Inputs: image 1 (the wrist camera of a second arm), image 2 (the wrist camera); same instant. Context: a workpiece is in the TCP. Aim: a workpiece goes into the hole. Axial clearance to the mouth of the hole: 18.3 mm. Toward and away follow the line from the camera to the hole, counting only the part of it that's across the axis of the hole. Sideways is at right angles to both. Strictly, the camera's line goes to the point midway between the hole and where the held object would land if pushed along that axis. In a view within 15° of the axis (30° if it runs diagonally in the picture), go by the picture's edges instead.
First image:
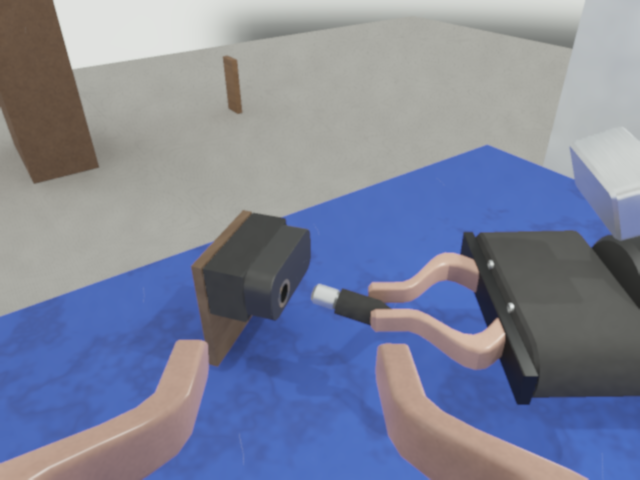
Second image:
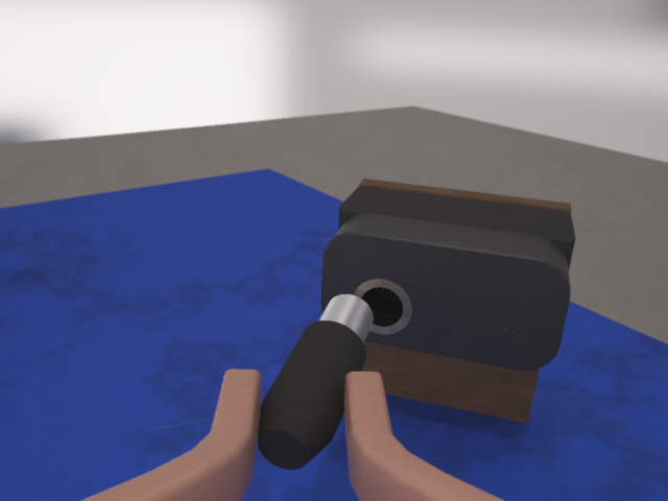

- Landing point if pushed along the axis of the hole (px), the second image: (371, 277)
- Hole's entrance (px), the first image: (284, 293)
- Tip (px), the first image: (313, 292)
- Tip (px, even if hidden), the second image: (351, 310)
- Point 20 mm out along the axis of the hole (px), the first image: (318, 300)
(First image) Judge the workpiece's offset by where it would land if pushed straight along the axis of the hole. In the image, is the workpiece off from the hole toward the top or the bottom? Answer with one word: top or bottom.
top
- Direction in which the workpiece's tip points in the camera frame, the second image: [0.30, -0.47, 0.83]
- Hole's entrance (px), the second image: (381, 307)
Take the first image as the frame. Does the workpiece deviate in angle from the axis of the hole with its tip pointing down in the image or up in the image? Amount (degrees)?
6° up
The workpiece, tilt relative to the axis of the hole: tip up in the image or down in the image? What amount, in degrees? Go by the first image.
6° up
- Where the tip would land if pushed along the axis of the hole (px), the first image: (281, 285)
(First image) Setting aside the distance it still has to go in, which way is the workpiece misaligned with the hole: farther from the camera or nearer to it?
Nearer
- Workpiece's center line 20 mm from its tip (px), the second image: (323, 367)
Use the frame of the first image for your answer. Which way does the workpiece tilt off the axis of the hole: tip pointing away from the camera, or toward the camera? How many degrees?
5° toward
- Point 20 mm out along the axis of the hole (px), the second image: (362, 346)
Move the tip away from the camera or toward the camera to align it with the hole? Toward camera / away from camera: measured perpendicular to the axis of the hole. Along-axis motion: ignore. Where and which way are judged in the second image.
Away
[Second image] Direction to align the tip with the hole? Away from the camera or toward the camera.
Away
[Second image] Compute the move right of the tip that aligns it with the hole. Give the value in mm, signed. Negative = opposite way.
+5.8
